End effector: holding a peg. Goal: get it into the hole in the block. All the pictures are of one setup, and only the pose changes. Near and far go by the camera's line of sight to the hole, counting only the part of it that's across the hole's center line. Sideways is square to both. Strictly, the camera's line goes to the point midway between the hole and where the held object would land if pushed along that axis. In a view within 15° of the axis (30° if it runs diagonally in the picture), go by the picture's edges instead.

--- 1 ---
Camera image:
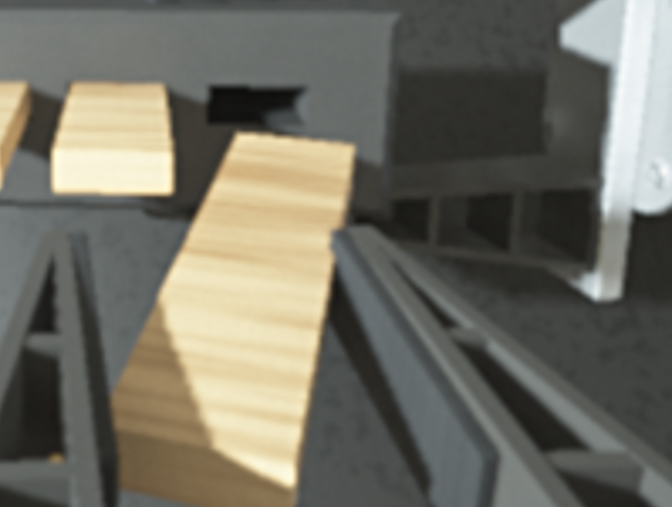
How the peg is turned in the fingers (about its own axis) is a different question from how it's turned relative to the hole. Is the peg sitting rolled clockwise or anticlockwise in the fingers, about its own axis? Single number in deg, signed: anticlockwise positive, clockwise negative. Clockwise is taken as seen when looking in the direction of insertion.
1

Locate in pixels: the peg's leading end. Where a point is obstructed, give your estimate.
[294, 159]

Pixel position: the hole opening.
[257, 105]

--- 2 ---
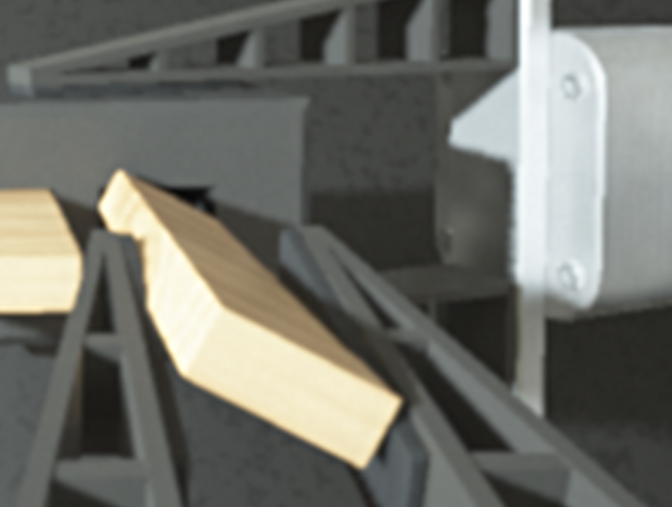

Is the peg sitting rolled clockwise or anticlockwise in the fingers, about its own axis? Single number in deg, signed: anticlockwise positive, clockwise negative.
-28

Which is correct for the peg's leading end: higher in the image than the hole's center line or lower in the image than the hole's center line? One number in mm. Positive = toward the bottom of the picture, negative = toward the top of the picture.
0.1

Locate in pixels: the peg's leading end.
[158, 213]

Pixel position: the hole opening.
[158, 210]

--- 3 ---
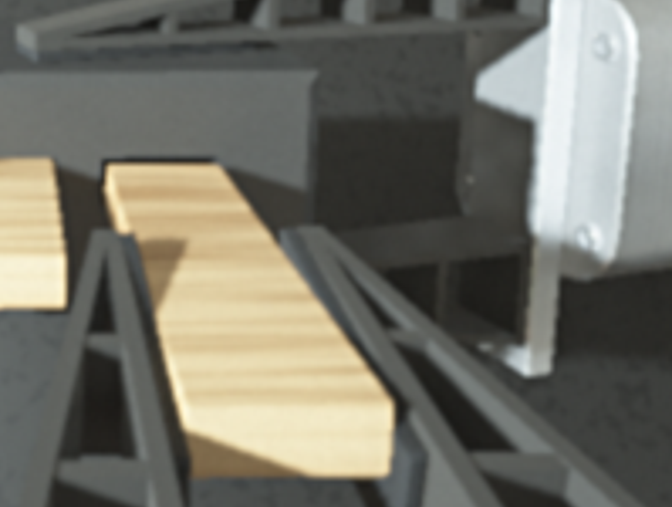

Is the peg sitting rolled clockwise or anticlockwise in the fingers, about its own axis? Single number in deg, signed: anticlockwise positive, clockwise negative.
0

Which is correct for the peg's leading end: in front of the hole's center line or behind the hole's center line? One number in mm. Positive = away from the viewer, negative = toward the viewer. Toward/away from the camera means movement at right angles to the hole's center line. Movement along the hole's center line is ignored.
0.0

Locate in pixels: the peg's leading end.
[162, 185]

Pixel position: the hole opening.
[160, 181]

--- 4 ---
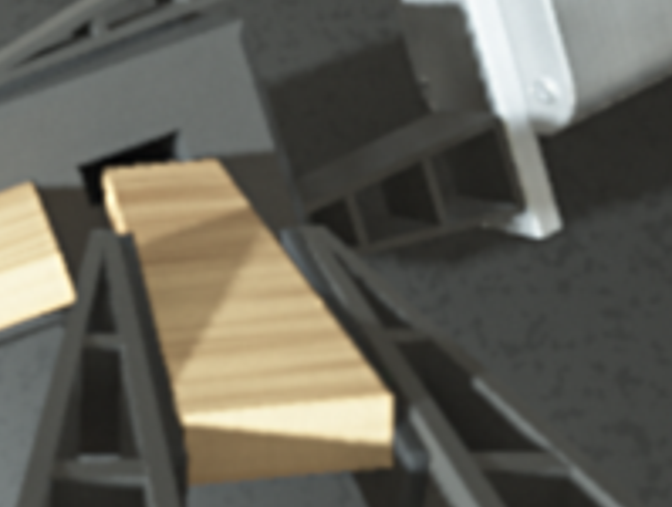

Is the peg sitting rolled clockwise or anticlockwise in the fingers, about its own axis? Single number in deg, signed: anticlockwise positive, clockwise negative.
5

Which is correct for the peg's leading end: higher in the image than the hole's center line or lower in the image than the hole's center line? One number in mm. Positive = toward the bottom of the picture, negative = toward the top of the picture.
0.6

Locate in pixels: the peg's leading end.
[162, 185]

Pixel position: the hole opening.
[135, 168]

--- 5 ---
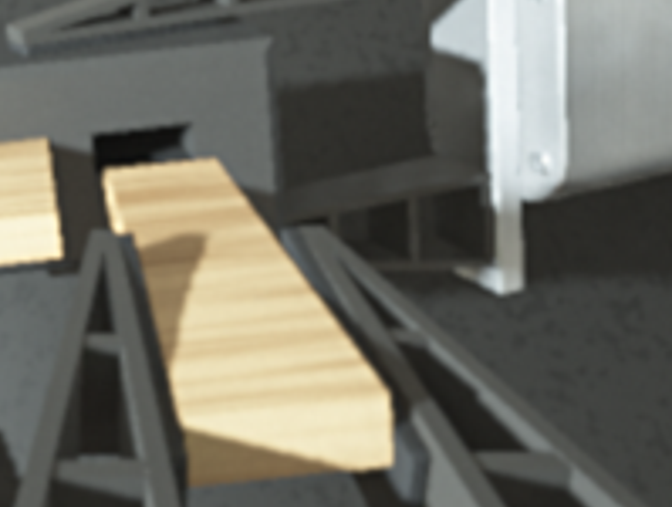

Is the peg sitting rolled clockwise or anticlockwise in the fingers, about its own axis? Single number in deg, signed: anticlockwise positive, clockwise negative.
6

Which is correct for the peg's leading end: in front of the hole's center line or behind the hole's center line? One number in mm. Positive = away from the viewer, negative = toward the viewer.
-0.6

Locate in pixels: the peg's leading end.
[162, 185]

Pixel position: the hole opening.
[143, 148]

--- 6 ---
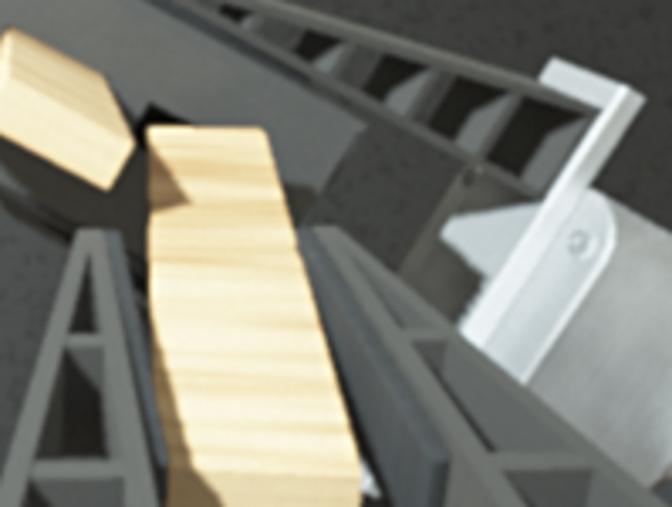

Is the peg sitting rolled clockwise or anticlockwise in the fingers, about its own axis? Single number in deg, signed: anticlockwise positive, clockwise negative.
1

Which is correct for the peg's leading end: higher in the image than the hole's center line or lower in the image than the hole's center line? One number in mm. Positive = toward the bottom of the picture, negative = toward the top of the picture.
-1.7

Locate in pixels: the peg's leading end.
[205, 148]

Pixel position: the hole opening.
[186, 147]

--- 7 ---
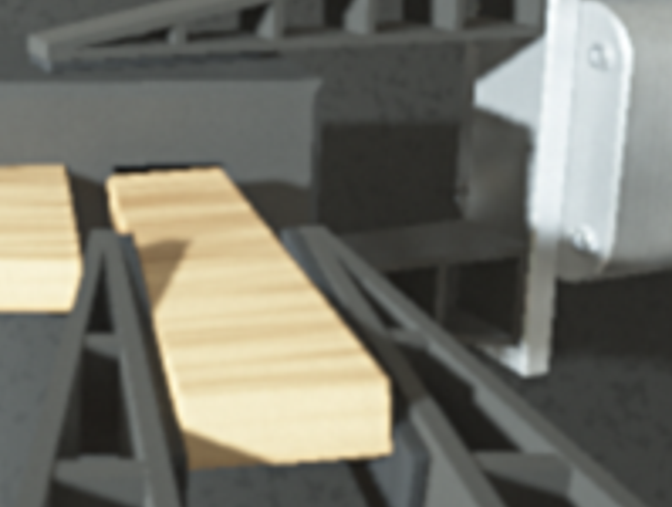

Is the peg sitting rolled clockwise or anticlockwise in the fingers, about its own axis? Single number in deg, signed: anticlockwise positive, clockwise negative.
4

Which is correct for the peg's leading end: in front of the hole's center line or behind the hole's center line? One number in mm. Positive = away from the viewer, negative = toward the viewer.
-1.7

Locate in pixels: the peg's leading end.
[165, 193]

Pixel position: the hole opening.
[168, 187]

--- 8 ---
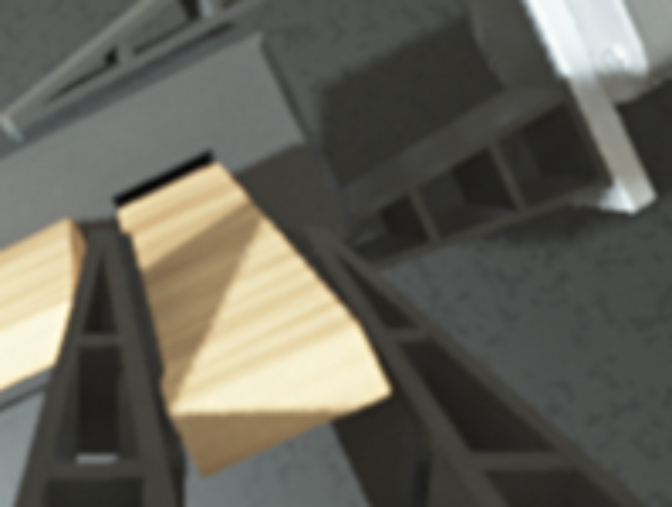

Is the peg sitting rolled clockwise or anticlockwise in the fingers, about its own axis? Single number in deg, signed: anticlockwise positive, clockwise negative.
26

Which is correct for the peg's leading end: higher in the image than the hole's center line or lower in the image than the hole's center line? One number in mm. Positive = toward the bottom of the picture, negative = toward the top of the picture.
0.2

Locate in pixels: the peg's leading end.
[177, 205]

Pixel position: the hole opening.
[171, 193]
